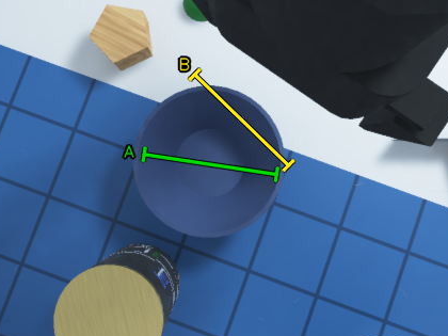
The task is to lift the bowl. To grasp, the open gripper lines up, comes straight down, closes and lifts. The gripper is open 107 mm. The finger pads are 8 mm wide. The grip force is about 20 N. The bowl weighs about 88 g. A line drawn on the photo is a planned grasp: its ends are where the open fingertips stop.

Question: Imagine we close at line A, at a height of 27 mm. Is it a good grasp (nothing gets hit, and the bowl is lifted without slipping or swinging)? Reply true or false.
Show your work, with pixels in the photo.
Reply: Open fingertips: (144, 154) and (276, 174)
Way in: a finger hits the bowl at (279, 170).
Answer: false
